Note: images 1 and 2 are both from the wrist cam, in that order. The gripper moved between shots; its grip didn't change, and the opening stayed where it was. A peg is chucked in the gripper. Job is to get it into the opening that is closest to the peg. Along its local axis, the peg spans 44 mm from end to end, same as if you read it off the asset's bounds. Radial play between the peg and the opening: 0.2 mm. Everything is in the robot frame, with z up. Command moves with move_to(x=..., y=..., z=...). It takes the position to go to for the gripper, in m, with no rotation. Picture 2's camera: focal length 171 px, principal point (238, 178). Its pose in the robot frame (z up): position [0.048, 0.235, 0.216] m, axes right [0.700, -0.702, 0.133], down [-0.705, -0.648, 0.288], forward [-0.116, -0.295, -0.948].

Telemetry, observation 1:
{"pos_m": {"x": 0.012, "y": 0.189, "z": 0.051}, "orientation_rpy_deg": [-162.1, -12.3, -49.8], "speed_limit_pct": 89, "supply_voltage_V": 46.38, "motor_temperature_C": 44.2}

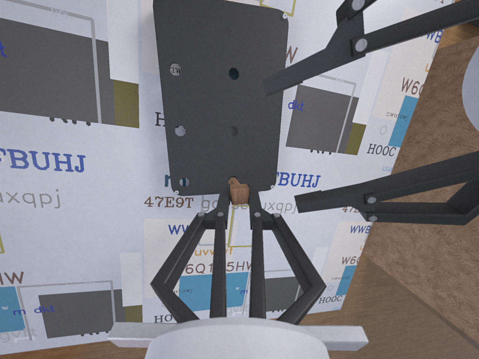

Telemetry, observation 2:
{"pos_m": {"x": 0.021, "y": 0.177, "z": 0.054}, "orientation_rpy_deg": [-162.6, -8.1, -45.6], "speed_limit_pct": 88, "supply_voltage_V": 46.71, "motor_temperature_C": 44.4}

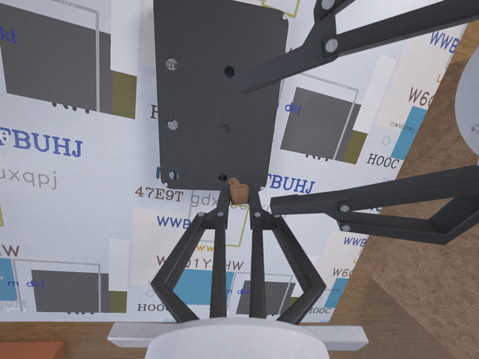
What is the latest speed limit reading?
88%

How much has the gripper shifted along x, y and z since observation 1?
{"x": 0.009, "y": -0.012, "z": 0.003}

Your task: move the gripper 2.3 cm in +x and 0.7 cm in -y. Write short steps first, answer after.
Now at {"x": 0.021, "y": 0.177, "z": 0.054}
Move by {"x": 0.023, "y": -0.007, "z": 0.000}
x: 0.021 + 0.023 = 0.044
y: 0.177 - 0.007 = 0.170
z: 0.054 + 0.000 = 0.054
=> move_to(x=0.044, y=0.170, z=0.054)
